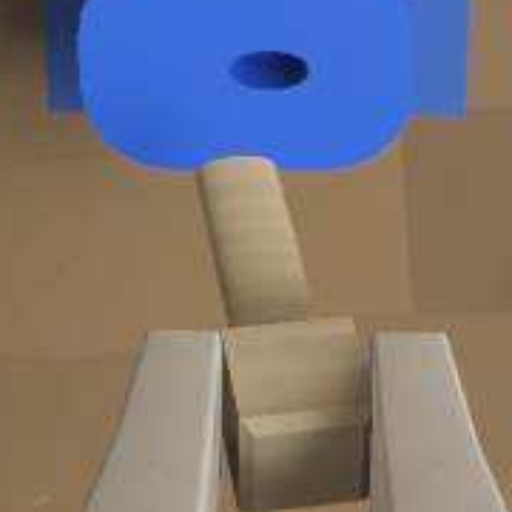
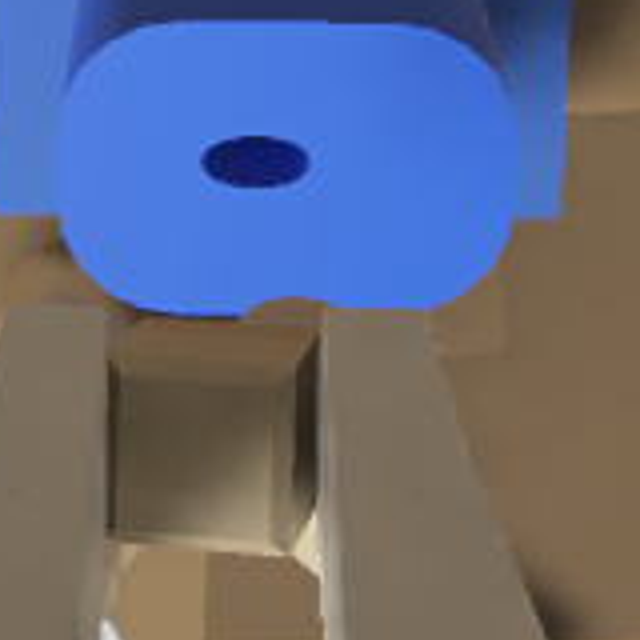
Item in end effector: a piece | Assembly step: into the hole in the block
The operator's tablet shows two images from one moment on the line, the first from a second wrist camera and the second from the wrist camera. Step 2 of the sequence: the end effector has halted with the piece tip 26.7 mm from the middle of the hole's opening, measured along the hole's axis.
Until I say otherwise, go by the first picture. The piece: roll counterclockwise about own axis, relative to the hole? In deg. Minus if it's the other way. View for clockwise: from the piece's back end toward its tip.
0
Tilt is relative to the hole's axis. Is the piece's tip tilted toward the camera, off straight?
Yes.
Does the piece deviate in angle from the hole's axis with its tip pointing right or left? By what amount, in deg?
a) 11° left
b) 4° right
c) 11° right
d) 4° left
a
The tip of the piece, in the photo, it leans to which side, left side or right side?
left
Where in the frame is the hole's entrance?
x=269, y=70
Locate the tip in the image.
x=235, y=171
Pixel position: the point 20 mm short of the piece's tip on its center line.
x=271, y=319
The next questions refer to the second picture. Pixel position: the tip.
x=298, y=321
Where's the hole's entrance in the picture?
x=255, y=162
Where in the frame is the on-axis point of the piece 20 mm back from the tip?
x=247, y=388
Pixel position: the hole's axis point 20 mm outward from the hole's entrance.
x=259, y=275
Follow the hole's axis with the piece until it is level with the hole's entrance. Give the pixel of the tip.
x=289, y=164
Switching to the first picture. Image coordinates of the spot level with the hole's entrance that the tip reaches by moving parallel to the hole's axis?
x=244, y=68
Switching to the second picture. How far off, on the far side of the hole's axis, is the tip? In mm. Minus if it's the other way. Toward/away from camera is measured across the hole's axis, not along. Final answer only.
0
